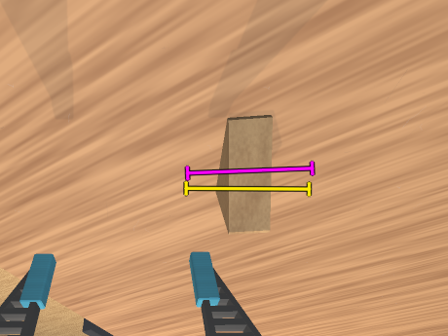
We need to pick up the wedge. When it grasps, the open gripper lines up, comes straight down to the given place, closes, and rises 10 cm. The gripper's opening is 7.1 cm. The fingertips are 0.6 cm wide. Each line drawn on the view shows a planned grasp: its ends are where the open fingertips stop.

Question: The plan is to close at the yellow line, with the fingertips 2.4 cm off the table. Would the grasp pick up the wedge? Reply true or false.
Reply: true
